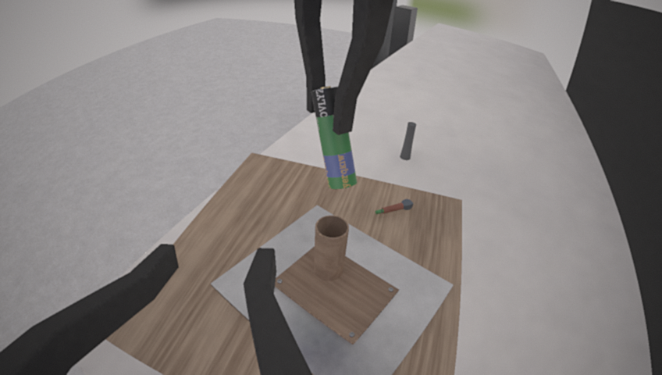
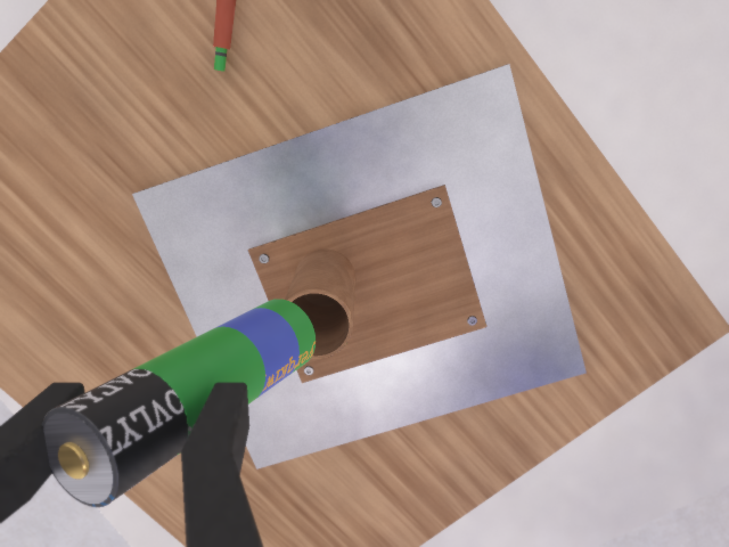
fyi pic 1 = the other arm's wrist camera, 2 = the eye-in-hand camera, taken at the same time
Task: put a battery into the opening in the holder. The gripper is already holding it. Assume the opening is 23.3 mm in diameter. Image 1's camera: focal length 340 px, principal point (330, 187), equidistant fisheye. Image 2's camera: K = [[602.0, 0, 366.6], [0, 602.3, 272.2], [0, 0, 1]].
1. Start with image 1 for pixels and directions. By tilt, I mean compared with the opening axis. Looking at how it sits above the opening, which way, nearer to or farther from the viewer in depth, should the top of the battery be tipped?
Toward the viewer
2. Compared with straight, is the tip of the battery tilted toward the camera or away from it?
The tip is tilted 22° toward the camera.
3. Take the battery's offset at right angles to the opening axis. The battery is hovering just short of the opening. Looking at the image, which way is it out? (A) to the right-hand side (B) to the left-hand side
A
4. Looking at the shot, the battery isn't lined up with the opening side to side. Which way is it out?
Right
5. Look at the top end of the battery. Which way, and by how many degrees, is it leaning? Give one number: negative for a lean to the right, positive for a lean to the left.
+15°
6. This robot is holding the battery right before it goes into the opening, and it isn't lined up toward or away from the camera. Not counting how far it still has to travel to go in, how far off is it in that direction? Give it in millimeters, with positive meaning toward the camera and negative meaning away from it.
-11 mm
